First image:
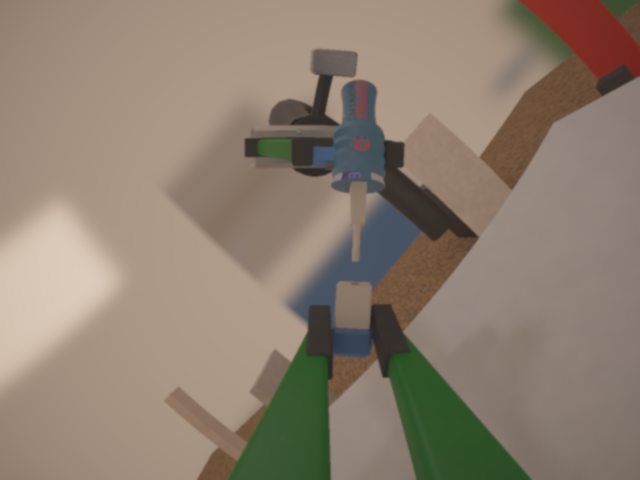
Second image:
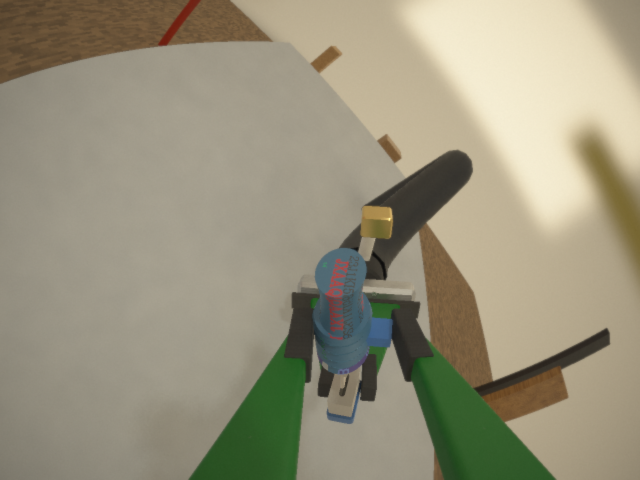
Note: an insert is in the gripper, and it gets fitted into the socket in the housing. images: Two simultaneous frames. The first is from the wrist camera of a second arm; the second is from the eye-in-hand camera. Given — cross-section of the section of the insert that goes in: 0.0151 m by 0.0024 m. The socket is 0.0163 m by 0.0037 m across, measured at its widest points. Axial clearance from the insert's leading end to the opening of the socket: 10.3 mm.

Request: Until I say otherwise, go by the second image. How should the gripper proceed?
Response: Twist the insert 4° clockwise, as seen from its back end. Then slide it straight in.
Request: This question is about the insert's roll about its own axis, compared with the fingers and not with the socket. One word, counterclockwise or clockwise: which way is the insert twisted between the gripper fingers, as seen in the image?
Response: clockwise
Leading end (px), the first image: (355, 261)
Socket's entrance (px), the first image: (354, 283)
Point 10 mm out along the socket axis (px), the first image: (355, 262)
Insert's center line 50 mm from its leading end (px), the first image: (358, 157)
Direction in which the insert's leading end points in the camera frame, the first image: [-0.04, 1.00, -0.06]
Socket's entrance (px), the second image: (344, 384)
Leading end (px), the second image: (344, 377)
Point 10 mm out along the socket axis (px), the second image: (344, 377)
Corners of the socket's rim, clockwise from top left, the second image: (344, 373), (350, 374), (344, 396), (338, 395)
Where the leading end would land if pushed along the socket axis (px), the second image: (344, 384)
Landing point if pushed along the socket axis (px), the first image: (354, 283)
